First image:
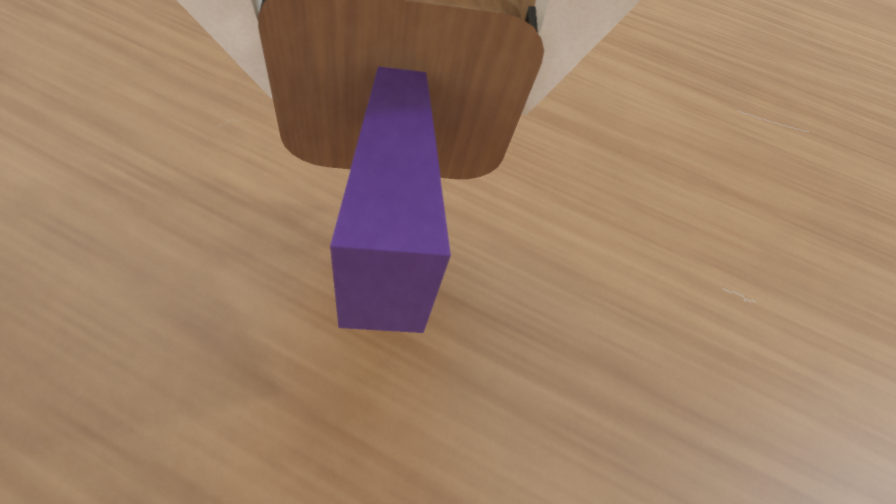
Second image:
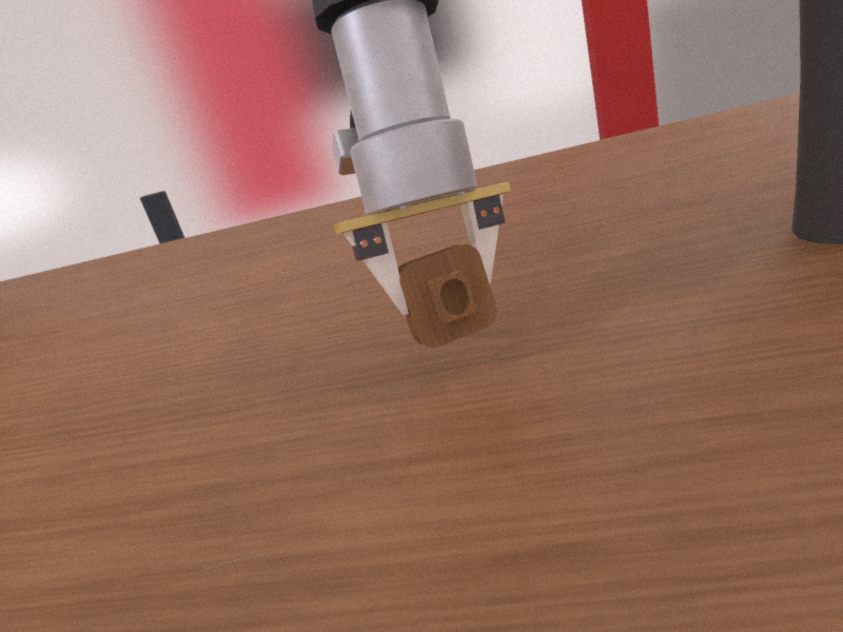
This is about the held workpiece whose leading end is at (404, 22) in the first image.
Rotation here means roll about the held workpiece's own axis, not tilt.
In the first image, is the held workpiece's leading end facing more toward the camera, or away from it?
away
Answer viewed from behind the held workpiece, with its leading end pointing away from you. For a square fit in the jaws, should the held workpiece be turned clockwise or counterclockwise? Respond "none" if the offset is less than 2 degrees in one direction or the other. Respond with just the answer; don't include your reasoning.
counterclockwise
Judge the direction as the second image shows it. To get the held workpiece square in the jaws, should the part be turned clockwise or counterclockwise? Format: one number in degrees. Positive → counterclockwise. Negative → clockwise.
-5
